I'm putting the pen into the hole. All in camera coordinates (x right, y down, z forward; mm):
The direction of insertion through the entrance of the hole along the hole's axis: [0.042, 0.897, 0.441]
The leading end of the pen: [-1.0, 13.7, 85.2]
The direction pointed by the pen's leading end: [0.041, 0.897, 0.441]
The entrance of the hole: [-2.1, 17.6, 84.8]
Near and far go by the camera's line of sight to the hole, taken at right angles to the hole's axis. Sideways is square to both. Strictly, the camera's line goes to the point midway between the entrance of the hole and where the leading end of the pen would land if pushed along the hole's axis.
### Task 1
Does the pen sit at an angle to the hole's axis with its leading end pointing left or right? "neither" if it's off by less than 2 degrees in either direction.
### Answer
neither
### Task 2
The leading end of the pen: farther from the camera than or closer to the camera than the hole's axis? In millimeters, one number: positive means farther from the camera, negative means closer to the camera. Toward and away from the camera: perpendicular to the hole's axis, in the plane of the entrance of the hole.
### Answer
2.0
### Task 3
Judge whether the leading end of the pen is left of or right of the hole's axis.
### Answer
Right
